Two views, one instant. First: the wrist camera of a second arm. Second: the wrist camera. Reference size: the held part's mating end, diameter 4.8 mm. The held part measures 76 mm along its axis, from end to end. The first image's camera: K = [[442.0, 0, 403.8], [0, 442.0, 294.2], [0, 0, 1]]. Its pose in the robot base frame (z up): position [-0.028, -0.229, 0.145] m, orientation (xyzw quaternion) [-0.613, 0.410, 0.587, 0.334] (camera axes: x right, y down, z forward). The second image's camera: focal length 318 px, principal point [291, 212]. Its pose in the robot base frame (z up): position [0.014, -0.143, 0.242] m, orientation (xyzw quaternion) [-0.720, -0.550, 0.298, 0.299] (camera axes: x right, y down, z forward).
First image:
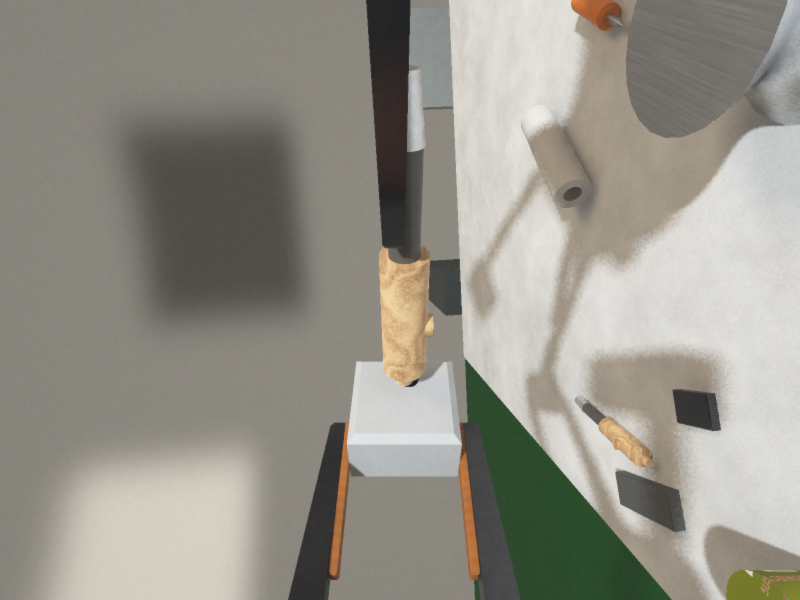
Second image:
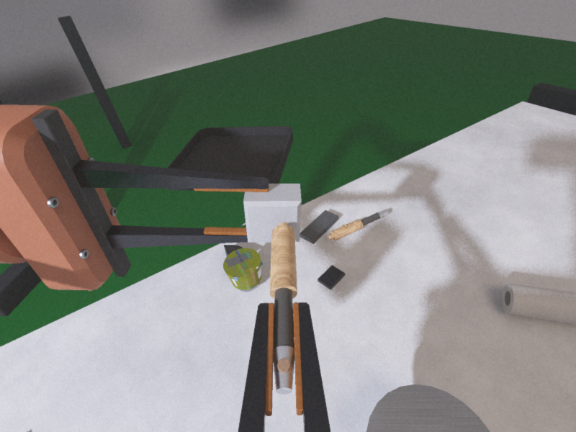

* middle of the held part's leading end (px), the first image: [404, 379]
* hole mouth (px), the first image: [409, 379]
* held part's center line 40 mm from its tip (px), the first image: [404, 254]
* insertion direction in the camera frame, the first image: [0.00, 0.79, 0.61]
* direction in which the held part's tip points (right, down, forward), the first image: [0.00, 0.79, 0.61]
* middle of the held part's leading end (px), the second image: [283, 225]
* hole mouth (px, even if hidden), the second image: [283, 227]
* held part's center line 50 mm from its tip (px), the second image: [283, 315]
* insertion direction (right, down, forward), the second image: [-0.02, -0.65, 0.76]
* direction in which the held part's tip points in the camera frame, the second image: [-0.02, -0.65, 0.76]
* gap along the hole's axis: 0 mm
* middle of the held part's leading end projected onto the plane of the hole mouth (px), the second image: [283, 225]
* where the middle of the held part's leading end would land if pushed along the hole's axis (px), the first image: [404, 380]

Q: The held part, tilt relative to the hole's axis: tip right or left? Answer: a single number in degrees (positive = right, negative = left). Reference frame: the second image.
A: 0

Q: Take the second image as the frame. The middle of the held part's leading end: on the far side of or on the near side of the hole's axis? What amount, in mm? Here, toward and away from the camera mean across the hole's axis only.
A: near side, 1 mm

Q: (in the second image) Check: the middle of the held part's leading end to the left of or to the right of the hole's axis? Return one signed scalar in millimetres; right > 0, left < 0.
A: 0
